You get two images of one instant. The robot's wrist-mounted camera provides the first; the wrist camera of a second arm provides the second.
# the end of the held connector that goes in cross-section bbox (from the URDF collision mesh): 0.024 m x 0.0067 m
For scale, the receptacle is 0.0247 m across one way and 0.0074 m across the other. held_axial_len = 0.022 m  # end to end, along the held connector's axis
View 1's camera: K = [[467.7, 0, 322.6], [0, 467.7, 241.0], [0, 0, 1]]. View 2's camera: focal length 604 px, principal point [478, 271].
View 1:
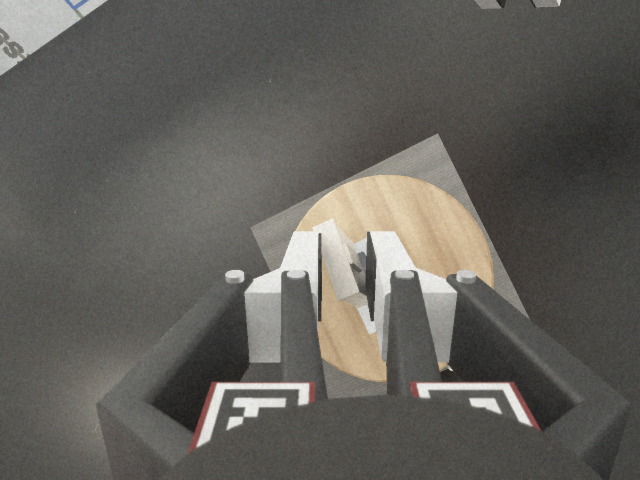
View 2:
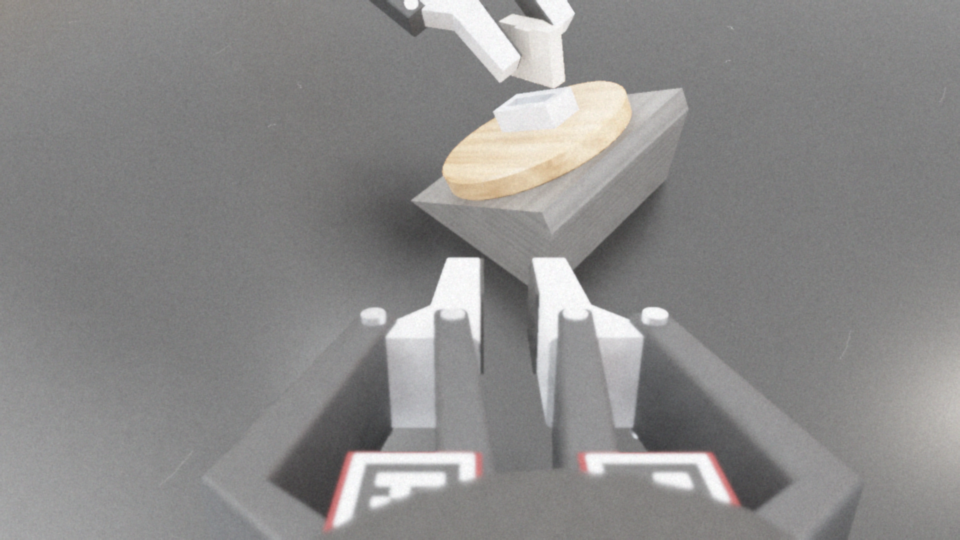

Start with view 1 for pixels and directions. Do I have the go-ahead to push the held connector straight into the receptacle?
No. Swing the held connector's tail end 10° to the right and 16° toward the bottom of the picture, pivoting on its leading end. Turn it 2° anticlockwise, as seen from its tail end. Shift the held connector 4.5 mm to the right and 4.9 mm toward the bottom of the picture. Then slide it straight in.

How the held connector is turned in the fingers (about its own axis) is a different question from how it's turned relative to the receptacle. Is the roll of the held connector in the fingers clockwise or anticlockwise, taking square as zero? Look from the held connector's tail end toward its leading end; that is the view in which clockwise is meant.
Anticlockwise
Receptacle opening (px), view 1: [368, 285]
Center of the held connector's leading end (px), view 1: [354, 273]
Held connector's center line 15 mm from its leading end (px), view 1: [341, 263]
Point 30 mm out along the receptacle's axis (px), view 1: [361, 295]
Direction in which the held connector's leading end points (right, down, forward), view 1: [0.34, 0.28, 0.90]
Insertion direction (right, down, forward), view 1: [0.17, 0.00, 0.98]
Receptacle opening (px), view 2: [530, 99]
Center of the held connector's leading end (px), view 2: [536, 78]
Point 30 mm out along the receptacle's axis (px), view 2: [500, 28]
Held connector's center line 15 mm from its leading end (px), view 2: [532, 40]
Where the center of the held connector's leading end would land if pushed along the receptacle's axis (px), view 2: [543, 96]
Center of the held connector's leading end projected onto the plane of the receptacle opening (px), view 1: [356, 271]

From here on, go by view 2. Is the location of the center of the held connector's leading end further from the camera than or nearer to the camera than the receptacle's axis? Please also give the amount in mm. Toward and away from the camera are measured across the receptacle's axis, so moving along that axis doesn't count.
3.6 mm nearer

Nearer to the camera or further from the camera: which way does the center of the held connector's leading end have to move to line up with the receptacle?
Further
